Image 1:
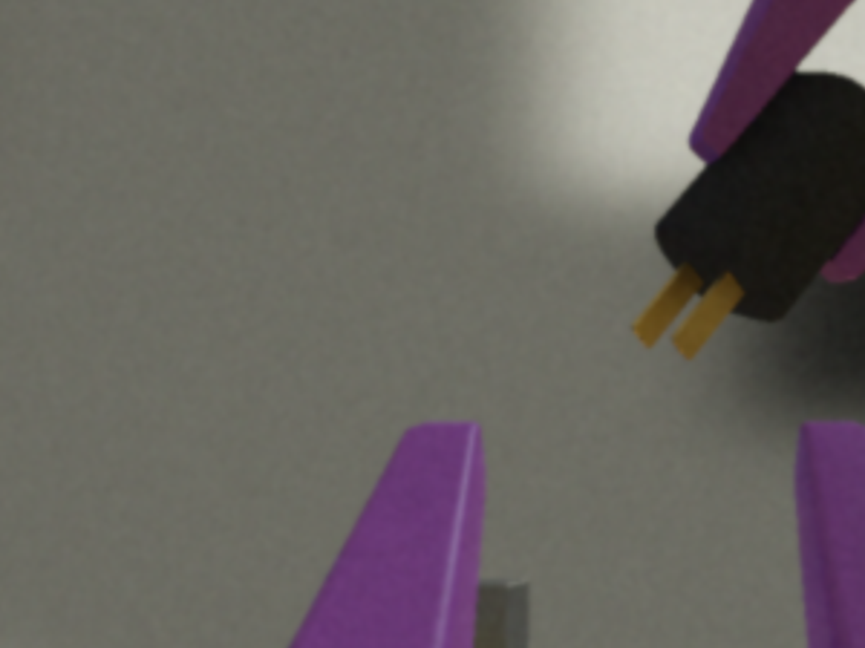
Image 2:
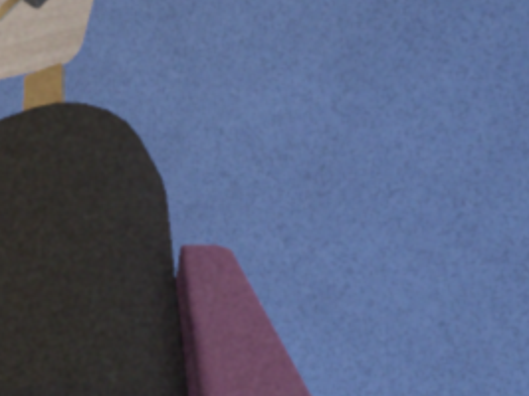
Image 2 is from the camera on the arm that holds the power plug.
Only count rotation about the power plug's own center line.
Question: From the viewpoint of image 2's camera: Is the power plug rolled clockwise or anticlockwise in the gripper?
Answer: Anticlockwise

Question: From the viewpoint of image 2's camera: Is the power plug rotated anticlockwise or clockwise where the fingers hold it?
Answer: Anticlockwise

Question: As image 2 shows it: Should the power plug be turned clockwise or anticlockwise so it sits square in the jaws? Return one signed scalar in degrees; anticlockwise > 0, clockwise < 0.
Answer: -24.7
